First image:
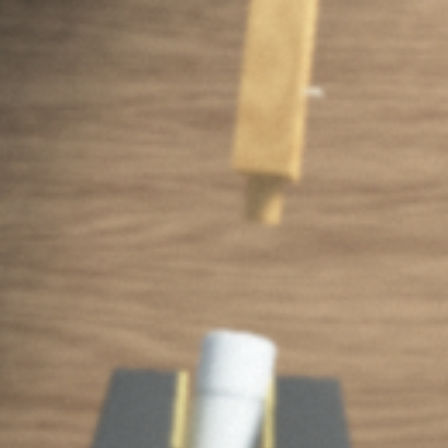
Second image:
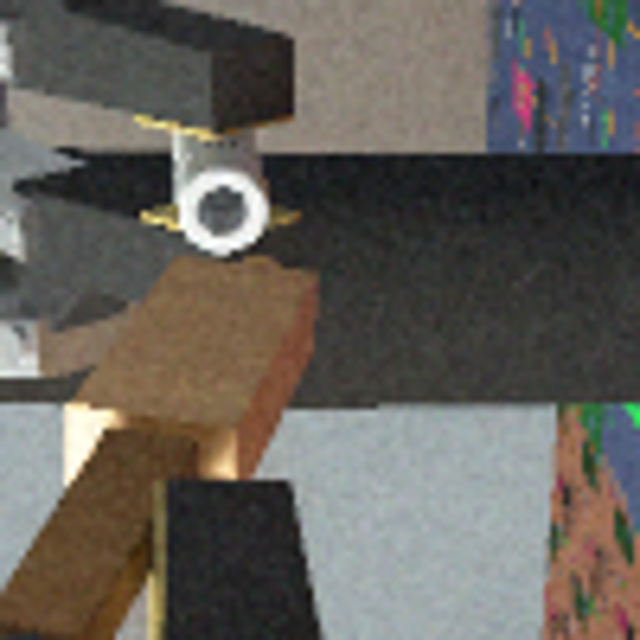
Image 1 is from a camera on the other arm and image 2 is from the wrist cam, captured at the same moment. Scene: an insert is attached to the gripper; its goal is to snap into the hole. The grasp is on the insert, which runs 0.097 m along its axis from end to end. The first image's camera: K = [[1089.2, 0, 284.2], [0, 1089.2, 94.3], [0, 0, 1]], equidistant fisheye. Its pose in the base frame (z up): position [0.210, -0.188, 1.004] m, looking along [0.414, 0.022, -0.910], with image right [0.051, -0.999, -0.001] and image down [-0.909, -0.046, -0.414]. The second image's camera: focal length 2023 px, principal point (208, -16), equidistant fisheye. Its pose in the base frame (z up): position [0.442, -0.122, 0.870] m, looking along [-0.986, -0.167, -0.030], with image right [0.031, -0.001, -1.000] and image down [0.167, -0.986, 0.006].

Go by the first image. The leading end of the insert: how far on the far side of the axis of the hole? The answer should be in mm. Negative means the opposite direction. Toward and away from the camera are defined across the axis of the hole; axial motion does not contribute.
3
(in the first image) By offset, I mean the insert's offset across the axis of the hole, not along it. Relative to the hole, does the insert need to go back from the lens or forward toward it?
Forward toward the lens, 3 mm.
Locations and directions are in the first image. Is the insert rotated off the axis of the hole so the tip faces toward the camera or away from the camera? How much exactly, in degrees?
away, 16 degrees
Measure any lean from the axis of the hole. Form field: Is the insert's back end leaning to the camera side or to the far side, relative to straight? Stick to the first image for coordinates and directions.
The back end leans 16° to the camera side.
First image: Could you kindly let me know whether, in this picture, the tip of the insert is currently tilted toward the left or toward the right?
The tip is tilted toward the right.
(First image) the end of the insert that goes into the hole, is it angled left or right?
right
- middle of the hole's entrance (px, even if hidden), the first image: (238, 341)
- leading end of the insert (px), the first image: (260, 223)
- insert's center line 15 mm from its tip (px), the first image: (272, 117)
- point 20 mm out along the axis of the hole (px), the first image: (260, 200)
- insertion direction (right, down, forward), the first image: [-0.14, 0.90, -0.42]
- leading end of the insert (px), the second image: (259, 278)
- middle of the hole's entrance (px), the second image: (223, 211)
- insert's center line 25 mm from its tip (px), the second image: (198, 382)
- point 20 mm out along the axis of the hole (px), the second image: (233, 285)
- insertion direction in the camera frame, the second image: [-0.04, -0.25, 0.97]
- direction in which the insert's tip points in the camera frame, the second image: [0.23, -0.22, 0.95]
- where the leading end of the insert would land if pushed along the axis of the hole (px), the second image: (249, 213)
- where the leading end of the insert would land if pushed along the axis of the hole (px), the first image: (241, 345)
